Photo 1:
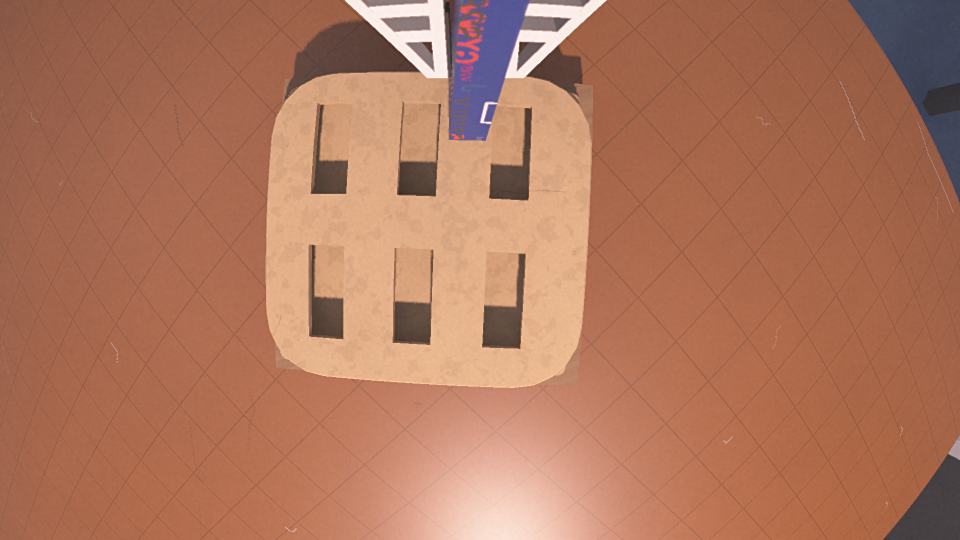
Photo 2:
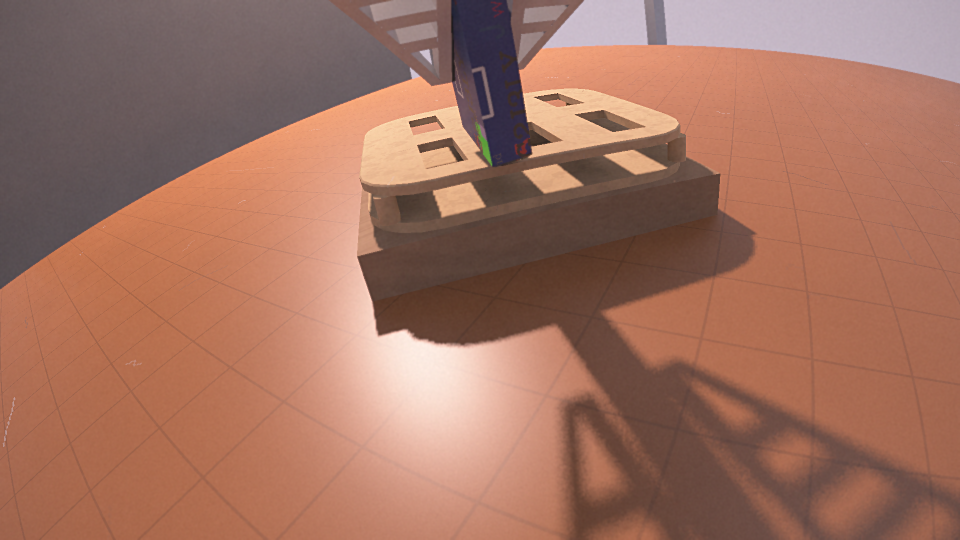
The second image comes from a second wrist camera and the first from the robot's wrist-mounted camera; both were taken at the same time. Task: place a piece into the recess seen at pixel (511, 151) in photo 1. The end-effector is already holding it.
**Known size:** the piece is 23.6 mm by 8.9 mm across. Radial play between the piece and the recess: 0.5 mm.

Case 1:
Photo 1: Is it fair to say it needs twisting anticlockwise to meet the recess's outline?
No
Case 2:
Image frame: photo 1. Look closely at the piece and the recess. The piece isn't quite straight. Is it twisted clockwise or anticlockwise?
anticlockwise
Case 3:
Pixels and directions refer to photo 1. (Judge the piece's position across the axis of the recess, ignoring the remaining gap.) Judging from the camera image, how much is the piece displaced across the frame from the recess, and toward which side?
11 mm toward the left
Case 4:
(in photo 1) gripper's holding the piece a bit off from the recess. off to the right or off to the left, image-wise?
to the left
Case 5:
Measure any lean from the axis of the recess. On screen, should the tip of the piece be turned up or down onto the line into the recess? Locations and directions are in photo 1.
up
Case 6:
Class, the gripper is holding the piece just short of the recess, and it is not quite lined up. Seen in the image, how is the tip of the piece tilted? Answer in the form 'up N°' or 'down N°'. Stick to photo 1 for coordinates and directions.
down 10°
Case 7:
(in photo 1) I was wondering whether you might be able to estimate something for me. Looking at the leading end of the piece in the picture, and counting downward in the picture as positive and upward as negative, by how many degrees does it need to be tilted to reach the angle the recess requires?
-10°
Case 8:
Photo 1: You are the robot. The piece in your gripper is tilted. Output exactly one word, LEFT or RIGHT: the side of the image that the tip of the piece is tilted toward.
LEFT
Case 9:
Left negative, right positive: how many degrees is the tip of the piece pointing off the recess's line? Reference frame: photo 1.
-5°
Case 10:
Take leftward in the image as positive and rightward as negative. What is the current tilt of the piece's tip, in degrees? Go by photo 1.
5°
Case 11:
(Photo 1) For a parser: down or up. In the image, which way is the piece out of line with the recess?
up
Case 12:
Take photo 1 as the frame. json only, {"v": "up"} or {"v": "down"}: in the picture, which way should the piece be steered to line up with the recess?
{"v": "down"}
